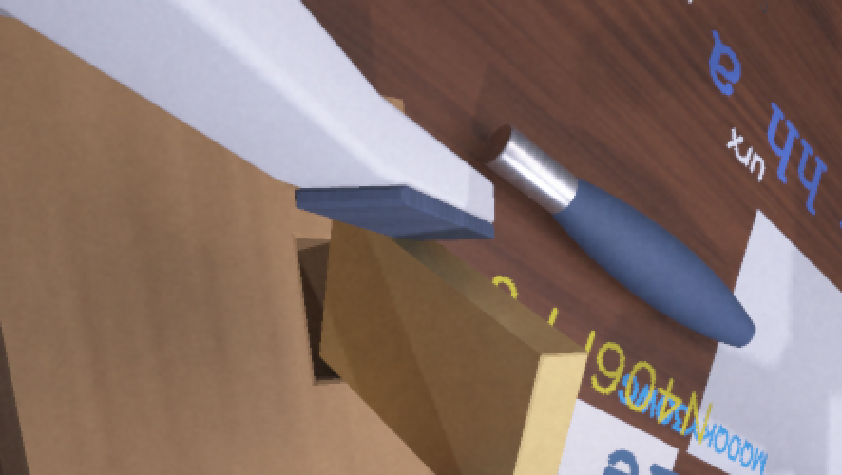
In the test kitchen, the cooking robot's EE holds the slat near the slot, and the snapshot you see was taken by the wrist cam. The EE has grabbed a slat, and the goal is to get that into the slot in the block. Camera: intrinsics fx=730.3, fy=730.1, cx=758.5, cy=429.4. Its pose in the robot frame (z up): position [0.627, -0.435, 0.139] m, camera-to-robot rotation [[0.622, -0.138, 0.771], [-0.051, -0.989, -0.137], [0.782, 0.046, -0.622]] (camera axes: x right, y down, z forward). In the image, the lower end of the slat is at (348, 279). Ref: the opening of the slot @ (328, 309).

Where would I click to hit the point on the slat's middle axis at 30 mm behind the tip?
(485, 398)
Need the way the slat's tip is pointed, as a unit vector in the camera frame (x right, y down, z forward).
[-0.72, -0.50, 0.48]
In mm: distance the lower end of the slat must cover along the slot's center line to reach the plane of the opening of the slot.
22 mm
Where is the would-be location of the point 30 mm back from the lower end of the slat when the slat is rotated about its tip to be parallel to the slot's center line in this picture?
(487, 252)
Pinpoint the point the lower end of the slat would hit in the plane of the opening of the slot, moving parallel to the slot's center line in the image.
(279, 292)
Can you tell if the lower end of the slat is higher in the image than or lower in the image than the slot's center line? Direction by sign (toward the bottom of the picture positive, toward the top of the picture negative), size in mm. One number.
-3
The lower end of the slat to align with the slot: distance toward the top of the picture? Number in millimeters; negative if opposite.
-3
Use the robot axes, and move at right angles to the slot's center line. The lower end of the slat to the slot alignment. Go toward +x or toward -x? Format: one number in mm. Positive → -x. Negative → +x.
-6
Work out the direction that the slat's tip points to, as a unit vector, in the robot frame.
[-0.01, 0.46, -0.89]
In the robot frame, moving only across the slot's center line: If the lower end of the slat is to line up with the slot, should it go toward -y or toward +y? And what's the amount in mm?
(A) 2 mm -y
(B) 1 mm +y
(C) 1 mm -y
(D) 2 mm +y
A
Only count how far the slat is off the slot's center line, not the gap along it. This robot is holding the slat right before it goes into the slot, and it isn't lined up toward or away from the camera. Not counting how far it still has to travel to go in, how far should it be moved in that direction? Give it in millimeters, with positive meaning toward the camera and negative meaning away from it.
-5 mm
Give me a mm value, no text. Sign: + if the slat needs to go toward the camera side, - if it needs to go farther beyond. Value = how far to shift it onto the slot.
-5
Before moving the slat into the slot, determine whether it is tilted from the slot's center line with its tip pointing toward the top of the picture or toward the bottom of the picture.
up
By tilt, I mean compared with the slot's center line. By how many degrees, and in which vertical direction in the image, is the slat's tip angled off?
27.1° up
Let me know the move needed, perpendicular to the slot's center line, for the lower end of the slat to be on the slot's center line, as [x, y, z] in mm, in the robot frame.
[5.9, -2.4, 0.0]
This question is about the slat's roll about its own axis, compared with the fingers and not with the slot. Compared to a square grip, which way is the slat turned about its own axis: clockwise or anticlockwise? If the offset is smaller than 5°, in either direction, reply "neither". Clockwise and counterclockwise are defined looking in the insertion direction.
neither
